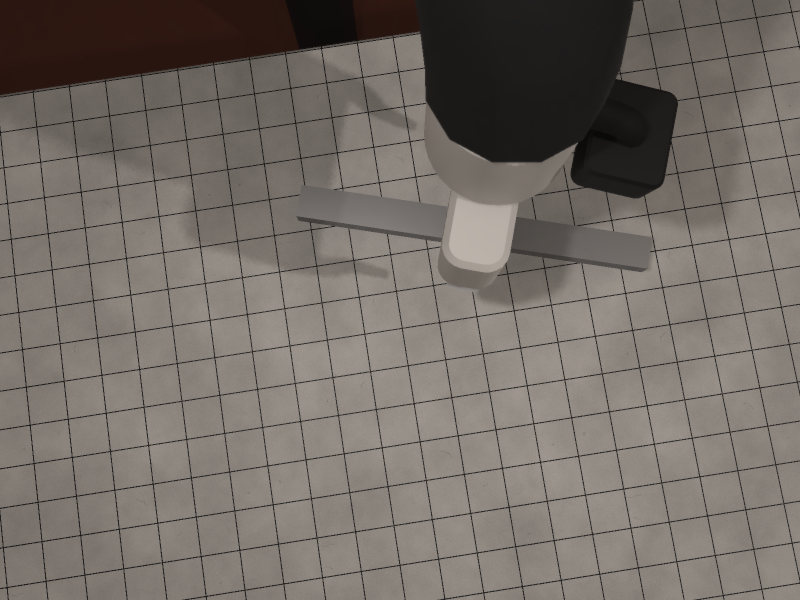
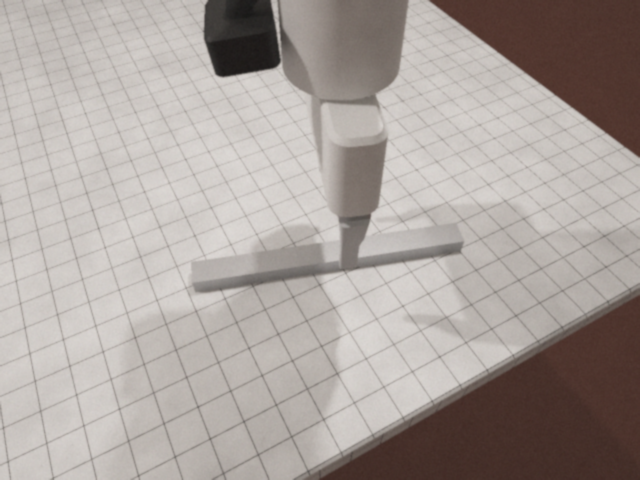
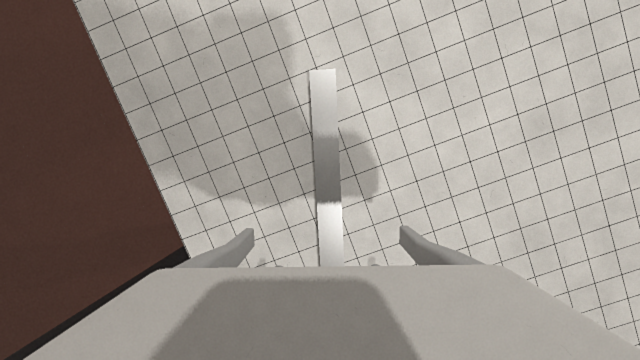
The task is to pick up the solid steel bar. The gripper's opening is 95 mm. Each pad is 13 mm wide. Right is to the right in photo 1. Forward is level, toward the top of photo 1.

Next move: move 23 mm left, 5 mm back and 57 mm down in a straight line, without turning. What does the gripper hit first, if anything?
Nothing
